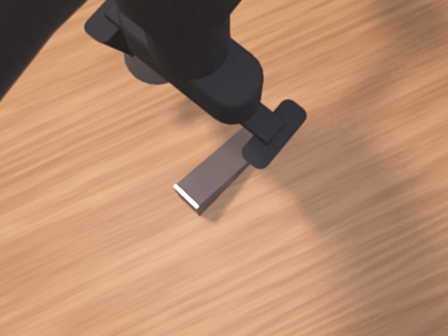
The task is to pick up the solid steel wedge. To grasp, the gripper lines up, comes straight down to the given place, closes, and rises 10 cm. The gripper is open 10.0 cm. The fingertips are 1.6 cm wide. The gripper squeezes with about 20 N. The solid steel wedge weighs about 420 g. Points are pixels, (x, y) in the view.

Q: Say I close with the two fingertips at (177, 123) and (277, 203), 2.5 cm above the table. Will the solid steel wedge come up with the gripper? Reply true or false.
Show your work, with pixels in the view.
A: Way in: clear.
The fingers overlap it by 0.5 cm from their tips.
Width at the pads: 2.3 cm
Once gripped, the pads press on it about 5° from head-on.
Weight: about 420 g
Center of mass: (218, 172), 0.5 cm horizontally from the middle of where it's gripped
The pads can hold that.
Answer: true
